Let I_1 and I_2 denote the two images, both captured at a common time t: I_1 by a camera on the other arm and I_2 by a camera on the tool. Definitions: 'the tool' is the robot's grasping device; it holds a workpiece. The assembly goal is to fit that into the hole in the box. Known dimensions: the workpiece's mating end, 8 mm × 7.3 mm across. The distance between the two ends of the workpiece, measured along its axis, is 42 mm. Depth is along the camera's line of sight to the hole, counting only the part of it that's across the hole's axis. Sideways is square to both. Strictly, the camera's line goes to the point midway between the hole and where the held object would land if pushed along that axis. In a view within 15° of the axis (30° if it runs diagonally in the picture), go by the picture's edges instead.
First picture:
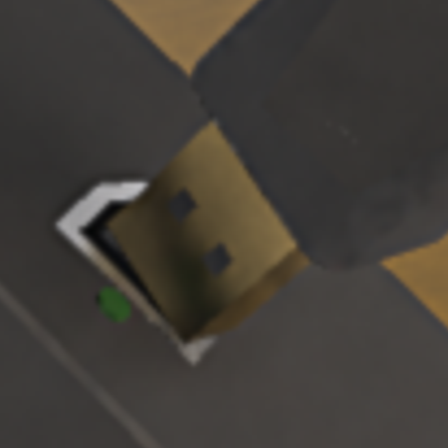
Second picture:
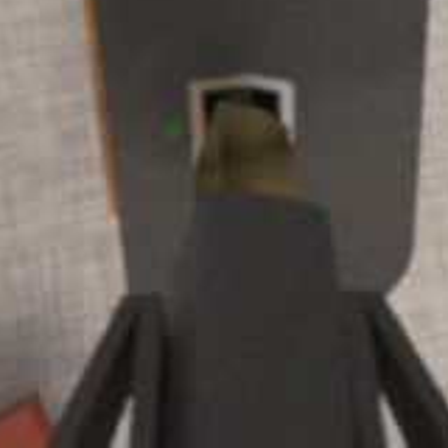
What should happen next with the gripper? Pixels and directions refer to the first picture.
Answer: Tilt the workpiece's back end 8° away from the viewer, pivoting on its leading end. Twist it 19° anticlockwise, as seen from its back end. Shift the workpiece 1.6 mm toward the top of the picture. Then guide it straight in.
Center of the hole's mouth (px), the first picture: (157, 259)
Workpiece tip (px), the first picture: (185, 272)
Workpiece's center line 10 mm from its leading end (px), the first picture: (289, 177)
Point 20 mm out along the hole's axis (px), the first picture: (387, 38)
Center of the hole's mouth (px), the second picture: (242, 118)
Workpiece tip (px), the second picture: (243, 137)
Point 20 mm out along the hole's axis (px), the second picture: (283, 306)
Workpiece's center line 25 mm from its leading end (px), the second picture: (253, 397)
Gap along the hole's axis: 0.7 mm
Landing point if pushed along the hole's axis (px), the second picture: (242, 131)
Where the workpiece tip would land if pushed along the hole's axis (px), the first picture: (177, 280)
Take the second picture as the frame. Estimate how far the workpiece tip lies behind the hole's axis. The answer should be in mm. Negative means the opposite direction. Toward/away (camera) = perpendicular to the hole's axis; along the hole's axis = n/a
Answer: 1.6
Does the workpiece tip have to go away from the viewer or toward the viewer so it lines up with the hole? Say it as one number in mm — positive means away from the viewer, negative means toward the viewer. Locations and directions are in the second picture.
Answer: -1.6
